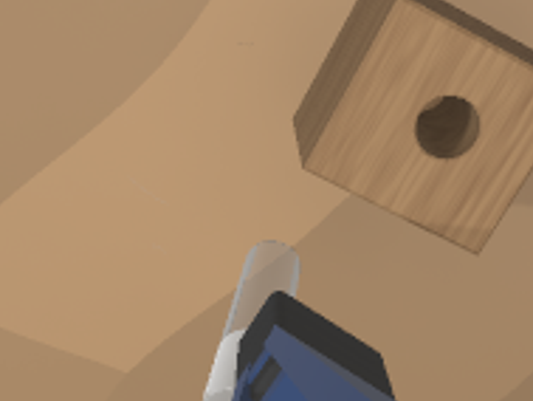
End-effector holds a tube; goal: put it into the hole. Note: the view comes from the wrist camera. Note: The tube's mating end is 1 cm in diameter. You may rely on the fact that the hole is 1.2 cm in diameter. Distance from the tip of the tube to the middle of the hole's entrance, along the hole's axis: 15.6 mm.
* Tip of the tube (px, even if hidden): (273, 264)
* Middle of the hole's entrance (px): (448, 128)
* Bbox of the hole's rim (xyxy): [416, 96, 480, 159]
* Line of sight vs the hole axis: 19°
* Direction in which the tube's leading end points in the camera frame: [0.10, -0.41, 0.91]
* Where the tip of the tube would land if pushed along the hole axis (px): (269, 233)

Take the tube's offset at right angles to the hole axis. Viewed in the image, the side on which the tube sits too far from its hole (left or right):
Left

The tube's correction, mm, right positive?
37.8 mm

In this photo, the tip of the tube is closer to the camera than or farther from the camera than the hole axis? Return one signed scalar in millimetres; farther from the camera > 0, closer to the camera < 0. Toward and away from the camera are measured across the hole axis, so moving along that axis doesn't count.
8.4

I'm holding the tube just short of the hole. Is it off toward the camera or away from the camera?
It's off away from the camera.

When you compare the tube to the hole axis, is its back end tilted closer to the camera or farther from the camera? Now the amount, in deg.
3° closer

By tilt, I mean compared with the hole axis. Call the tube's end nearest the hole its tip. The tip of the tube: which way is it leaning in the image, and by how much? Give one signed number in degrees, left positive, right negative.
-7°
